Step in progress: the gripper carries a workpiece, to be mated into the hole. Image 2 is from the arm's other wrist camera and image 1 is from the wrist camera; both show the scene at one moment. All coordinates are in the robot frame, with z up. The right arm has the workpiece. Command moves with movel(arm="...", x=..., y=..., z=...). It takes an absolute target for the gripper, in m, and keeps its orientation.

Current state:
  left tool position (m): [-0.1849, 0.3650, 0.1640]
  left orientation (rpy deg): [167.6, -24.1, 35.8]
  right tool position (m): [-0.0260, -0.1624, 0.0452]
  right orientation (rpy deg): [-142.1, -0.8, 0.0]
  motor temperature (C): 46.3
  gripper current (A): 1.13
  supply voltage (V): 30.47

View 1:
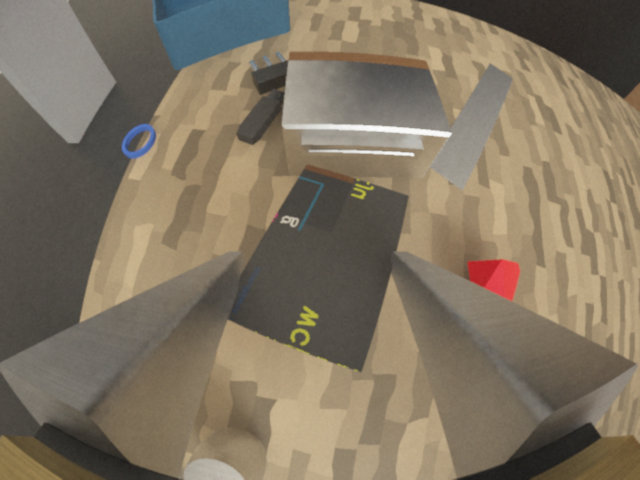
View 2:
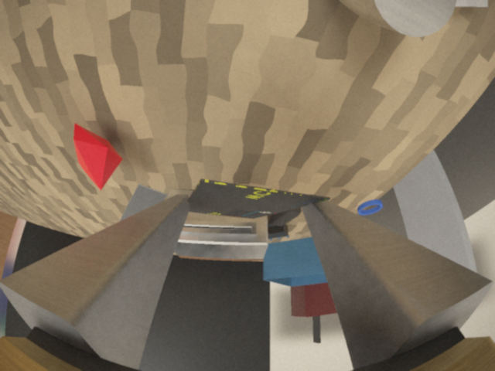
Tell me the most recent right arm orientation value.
[-142.1, -0.8, 0.0]
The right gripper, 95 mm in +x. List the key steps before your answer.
Now at [-0.0260, -0.1624, 0.0452]
Move by [0.0950, 0.0000, 0.0000]
x: -0.0260 + 0.0950 = 0.0690
y: -0.1624 + 0.0000 = -0.1624
z: 0.0452 + 0.0000 = 0.0452
Answer: movel(arm="right", x=0.0690, y=-0.1624, z=0.0452)
